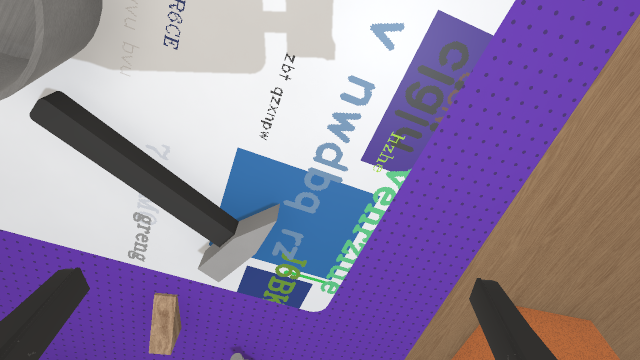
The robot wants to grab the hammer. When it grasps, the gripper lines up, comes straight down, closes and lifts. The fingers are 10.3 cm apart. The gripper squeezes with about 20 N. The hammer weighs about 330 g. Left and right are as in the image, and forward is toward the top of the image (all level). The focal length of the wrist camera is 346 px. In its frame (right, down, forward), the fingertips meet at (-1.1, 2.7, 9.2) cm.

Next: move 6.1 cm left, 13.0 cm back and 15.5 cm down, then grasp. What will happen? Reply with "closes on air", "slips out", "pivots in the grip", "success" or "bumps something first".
success

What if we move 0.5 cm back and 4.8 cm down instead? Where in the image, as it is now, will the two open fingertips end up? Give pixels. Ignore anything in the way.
(162, 193) and (425, 200)

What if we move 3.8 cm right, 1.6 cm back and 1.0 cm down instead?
(243, 289) and (571, 298)

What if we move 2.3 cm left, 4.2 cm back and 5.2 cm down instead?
(135, 254) and (359, 260)

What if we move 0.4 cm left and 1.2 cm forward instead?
(54, 244) and (468, 255)
